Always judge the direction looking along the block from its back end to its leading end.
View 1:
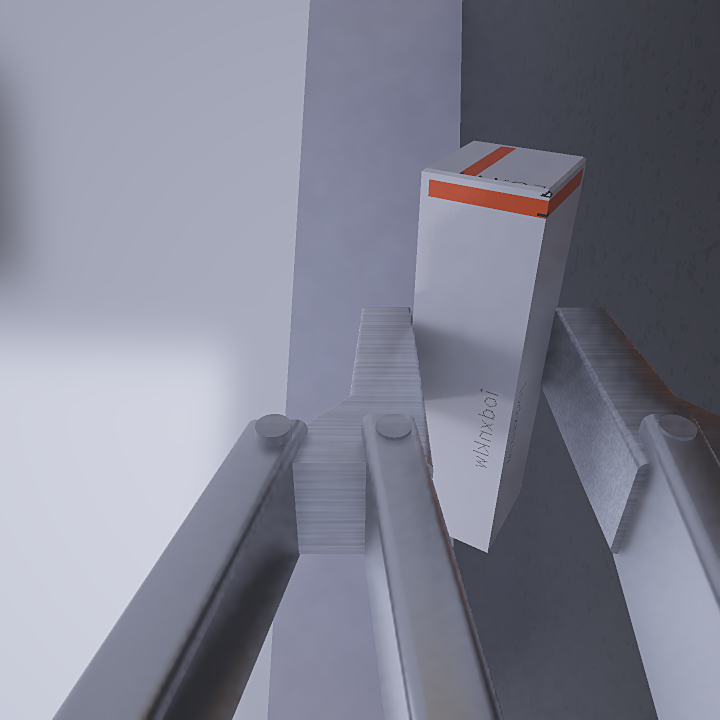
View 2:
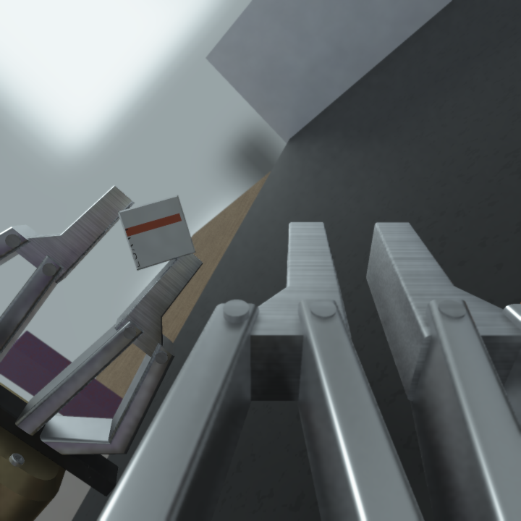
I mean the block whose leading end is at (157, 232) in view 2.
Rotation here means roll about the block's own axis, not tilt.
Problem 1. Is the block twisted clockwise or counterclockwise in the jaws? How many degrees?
Counterclockwise, 31°
